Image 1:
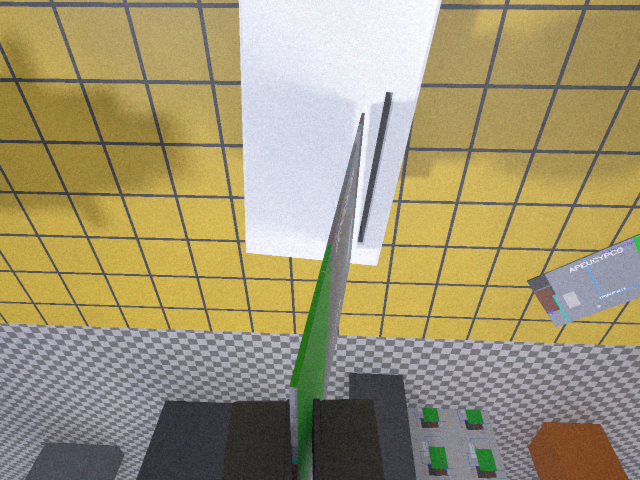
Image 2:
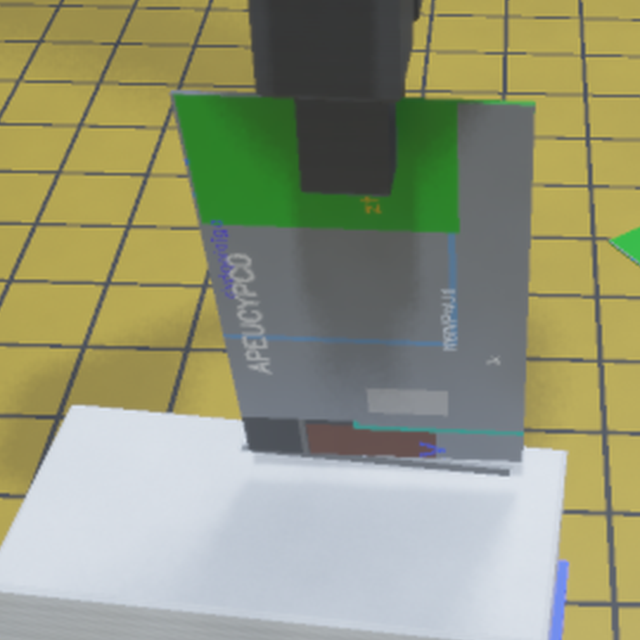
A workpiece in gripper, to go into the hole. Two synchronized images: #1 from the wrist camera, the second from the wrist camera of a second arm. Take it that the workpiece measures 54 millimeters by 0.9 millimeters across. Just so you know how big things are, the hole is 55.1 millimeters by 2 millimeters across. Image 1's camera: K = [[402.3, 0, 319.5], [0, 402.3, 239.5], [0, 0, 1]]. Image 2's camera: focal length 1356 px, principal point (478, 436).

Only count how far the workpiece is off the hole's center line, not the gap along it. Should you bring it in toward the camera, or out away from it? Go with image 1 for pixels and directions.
In toward the camera

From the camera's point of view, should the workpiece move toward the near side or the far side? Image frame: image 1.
Toward the near side.

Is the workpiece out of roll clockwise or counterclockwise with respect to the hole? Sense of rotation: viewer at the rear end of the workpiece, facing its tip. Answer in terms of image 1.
counterclockwise

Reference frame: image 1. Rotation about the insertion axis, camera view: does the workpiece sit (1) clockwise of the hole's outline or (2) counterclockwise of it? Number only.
2

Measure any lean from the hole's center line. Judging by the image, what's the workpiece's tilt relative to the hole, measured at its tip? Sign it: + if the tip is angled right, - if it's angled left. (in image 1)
7°

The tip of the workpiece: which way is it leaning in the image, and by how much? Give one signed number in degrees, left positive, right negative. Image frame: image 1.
-7°

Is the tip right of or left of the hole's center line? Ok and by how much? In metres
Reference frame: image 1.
left, 0.006 m

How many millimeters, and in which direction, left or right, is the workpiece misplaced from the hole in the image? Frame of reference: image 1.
6 mm, left

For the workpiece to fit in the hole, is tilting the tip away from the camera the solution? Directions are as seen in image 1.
No
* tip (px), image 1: (355, 195)
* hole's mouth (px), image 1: (372, 177)
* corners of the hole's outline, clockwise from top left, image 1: (386, 93), (393, 94), (362, 242), (357, 242)
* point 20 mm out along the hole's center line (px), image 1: (376, 212)
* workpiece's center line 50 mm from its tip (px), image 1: (331, 312)
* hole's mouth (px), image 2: (374, 458)
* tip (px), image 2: (385, 455)
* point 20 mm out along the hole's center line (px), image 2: (370, 384)
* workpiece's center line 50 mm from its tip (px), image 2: (368, 272)
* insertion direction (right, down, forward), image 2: [-0.01, 0.72, 0.69]
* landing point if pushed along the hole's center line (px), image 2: (386, 478)
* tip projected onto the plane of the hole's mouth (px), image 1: (355, 185)

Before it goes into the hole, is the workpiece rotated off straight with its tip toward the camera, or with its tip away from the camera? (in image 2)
It's rotated with its tip away from the camera.

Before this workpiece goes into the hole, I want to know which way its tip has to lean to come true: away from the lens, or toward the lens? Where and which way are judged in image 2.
Toward the lens

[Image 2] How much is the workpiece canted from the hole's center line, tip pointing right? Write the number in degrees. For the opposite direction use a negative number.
2

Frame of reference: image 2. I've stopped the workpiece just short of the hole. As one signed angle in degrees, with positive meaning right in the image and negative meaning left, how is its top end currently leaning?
-2°
